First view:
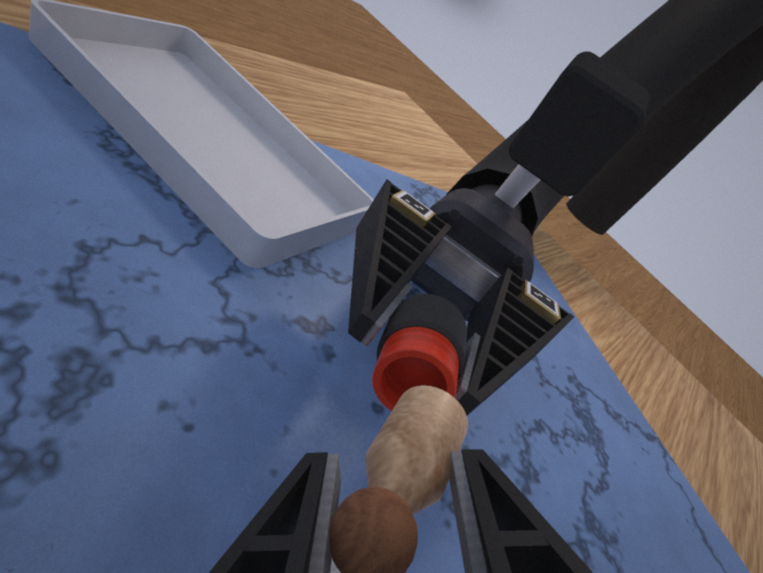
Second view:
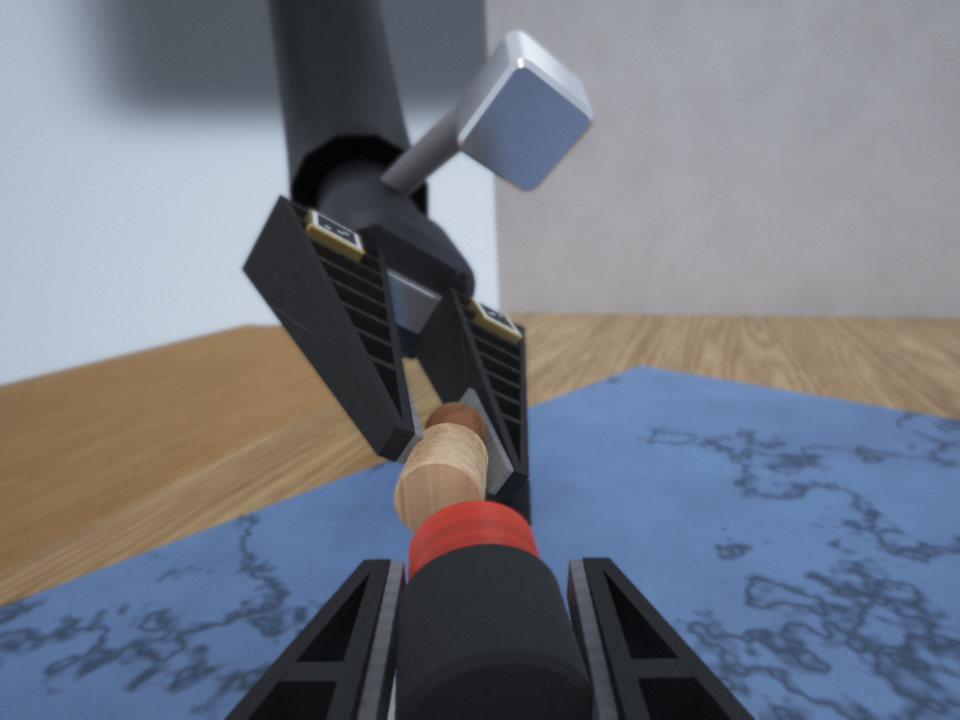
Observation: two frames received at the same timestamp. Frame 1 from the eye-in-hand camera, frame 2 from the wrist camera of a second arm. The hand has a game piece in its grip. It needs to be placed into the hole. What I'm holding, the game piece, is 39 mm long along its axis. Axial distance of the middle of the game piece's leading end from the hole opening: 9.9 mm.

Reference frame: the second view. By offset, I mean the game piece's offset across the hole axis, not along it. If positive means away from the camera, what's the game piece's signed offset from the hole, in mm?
-3.3 mm

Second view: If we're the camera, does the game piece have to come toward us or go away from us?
away from us

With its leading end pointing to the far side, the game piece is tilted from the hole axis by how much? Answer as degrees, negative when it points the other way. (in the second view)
-8.0

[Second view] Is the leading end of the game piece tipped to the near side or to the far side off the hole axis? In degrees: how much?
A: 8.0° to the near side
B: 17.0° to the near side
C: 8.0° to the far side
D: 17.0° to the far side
A

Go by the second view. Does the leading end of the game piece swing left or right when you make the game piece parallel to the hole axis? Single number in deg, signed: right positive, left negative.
8.8

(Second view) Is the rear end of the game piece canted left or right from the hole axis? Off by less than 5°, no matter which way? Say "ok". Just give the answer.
Right
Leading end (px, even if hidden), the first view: [432, 415]
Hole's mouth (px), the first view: [413, 386]
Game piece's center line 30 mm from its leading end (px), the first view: [378, 525]
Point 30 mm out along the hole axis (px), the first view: [390, 479]
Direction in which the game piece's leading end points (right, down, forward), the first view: [0.39, -0.38, 0.84]
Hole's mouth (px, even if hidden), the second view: [472, 551]
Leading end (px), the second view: [438, 502]
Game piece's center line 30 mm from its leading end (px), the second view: [454, 436]
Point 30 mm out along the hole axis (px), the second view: [458, 455]
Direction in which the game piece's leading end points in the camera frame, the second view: [-0.04, 0.27, -0.96]
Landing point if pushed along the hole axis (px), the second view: [441, 539]
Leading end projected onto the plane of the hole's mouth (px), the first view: [436, 389]

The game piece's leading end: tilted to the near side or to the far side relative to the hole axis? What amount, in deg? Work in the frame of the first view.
Near side, 2.8°
